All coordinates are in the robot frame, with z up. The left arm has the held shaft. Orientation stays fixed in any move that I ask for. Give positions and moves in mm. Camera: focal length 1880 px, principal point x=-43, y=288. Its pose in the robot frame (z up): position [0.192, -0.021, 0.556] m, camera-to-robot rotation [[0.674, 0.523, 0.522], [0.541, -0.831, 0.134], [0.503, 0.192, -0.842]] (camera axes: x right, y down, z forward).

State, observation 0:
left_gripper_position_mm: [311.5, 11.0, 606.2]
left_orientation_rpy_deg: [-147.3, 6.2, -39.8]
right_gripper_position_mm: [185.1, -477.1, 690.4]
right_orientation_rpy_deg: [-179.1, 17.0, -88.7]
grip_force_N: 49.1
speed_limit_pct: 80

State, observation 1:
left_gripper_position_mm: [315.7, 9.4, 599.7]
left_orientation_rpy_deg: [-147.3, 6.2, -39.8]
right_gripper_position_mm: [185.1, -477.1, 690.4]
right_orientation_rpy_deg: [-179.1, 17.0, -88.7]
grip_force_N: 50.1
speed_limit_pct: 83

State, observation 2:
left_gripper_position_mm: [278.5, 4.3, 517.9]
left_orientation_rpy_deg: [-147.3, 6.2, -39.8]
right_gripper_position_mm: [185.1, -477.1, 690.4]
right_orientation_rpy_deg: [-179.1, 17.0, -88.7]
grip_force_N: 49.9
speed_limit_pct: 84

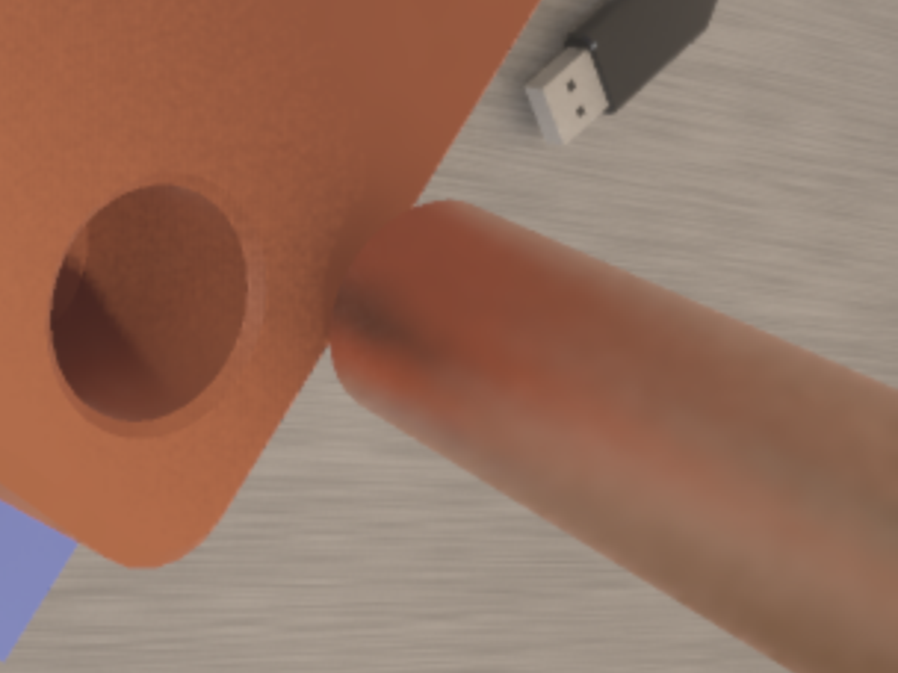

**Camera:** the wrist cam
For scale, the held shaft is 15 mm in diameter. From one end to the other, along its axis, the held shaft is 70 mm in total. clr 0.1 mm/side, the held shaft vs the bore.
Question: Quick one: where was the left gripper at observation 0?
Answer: [311.5, 11.0, 606.2]

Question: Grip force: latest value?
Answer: 49.9 N

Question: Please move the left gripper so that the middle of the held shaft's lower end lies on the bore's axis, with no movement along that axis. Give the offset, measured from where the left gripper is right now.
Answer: [-14.7, -10.3, 0.0]
